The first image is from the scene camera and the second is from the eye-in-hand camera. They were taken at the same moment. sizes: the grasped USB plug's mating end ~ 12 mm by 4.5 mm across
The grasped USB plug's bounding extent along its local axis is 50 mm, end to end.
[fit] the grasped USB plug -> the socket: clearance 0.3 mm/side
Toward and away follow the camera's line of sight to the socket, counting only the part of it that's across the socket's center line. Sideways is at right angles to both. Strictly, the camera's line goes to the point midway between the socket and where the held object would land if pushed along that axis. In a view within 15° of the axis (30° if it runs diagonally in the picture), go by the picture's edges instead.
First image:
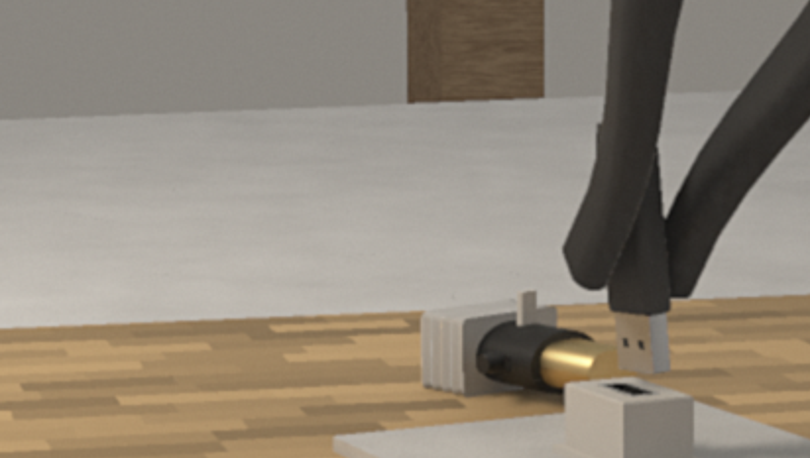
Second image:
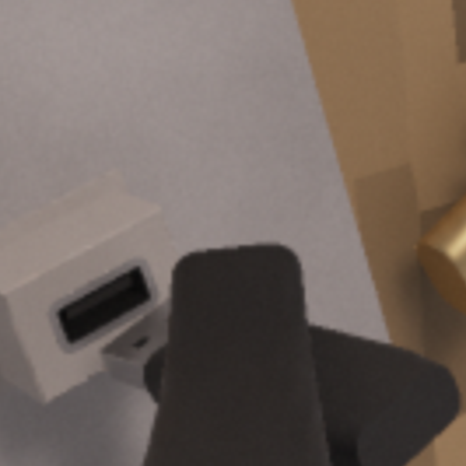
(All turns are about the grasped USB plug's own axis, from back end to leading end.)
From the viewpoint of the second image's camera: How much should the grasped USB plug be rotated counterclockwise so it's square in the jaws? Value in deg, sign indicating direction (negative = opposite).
-12

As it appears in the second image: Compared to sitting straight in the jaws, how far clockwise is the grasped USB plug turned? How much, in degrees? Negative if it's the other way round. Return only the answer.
-12

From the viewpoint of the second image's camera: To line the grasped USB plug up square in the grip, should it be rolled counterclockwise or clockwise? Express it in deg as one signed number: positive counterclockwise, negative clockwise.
-12
